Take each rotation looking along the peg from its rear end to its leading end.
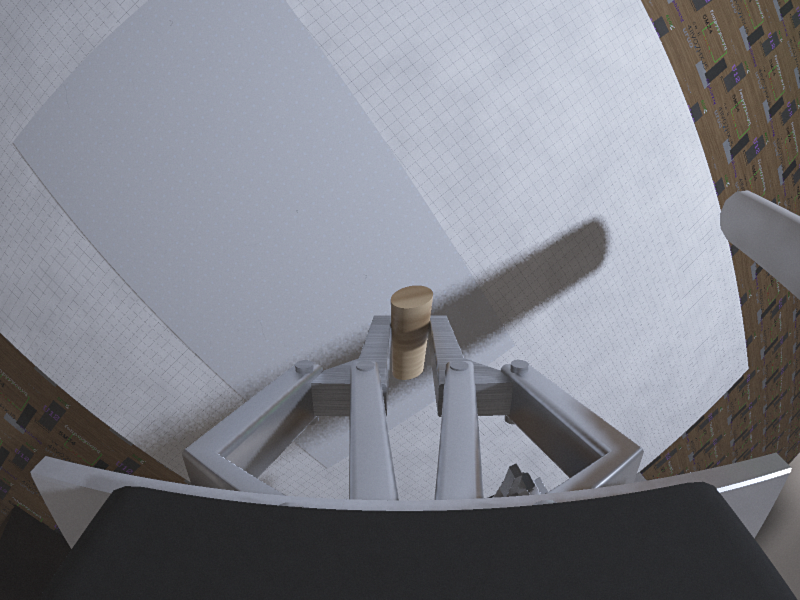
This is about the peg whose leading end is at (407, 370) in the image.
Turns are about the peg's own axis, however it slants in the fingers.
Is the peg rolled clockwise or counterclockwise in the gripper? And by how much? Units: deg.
15 degrees counterclockwise
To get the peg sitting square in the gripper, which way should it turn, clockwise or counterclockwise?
Clockwise
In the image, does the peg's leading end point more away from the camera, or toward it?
Away
